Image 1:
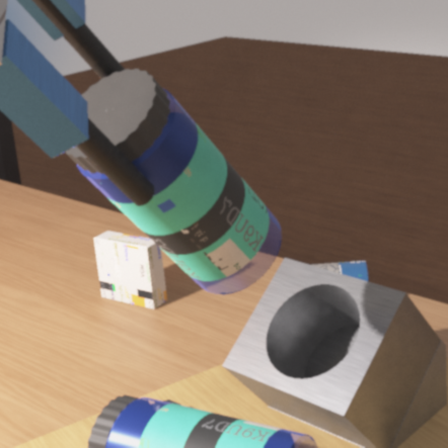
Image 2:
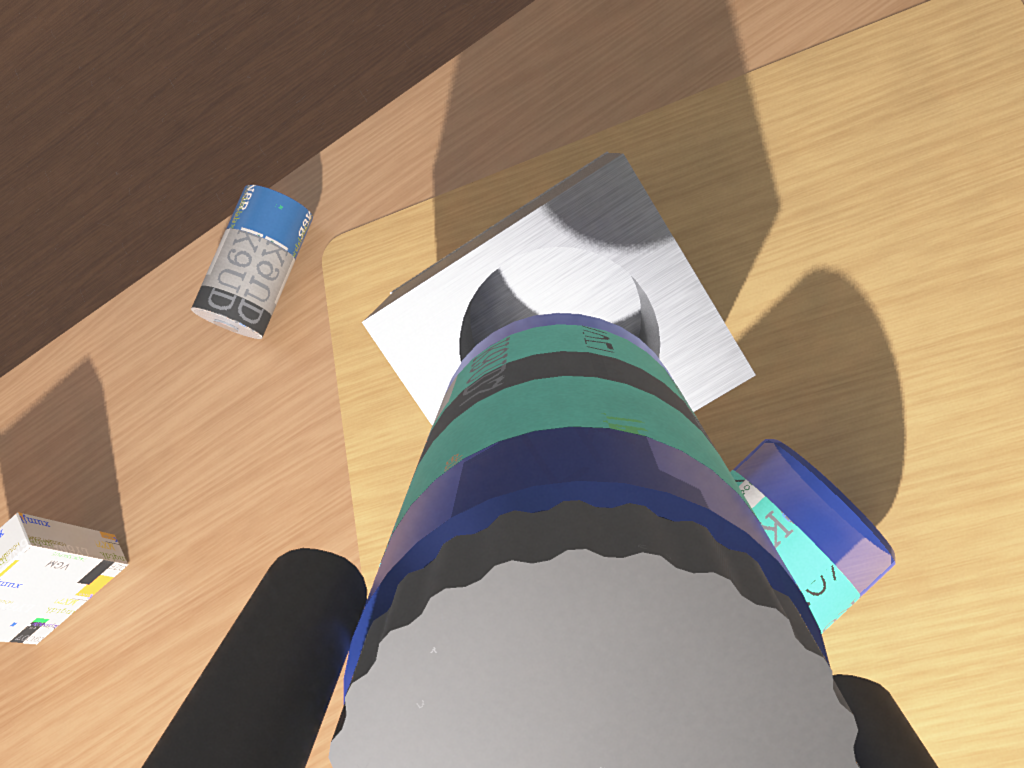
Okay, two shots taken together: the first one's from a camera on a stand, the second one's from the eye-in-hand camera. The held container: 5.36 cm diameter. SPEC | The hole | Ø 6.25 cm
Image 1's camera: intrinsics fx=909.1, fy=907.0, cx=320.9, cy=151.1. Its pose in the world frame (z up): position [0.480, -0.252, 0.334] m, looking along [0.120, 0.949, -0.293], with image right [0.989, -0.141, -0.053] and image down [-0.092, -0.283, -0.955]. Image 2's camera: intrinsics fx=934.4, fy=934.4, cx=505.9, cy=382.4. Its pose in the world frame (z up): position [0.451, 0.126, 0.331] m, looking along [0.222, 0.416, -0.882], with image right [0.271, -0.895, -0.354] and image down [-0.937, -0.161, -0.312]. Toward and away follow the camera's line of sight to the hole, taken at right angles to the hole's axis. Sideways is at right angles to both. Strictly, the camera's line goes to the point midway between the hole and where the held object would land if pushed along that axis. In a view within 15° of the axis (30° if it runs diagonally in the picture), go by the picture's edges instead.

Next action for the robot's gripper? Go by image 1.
It's lined up and straight, so slide it straight in.
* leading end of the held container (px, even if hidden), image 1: (238, 252)
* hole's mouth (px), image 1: (312, 330)
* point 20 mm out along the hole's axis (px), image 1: (297, 314)
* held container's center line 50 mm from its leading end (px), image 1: (189, 199)
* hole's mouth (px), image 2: (559, 348)
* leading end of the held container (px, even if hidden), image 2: (560, 431)
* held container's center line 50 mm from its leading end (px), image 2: (568, 518)
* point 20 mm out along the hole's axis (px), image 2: (561, 362)
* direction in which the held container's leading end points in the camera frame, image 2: [0.03, -0.24, 0.97]
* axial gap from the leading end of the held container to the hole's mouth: 87.7 mm
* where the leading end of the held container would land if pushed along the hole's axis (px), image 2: (553, 349)
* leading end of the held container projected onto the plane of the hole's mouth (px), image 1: (310, 328)
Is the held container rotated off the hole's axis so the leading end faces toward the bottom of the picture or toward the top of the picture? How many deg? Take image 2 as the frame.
0°
